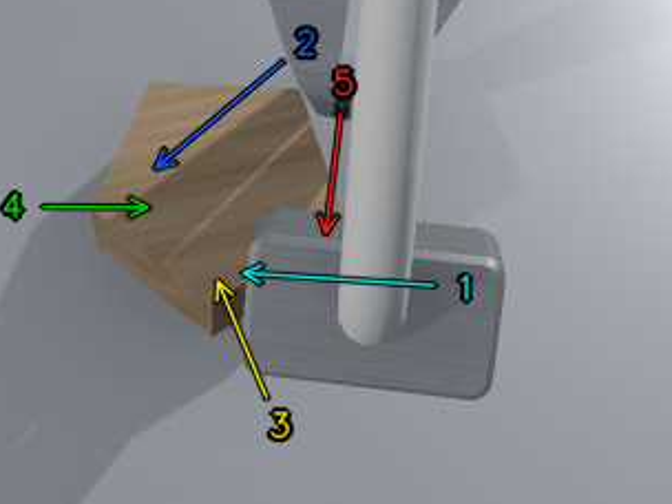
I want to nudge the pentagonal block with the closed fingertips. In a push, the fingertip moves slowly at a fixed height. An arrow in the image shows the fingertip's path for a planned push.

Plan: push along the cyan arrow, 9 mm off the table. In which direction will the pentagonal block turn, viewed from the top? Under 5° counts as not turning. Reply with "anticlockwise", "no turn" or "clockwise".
clockwise
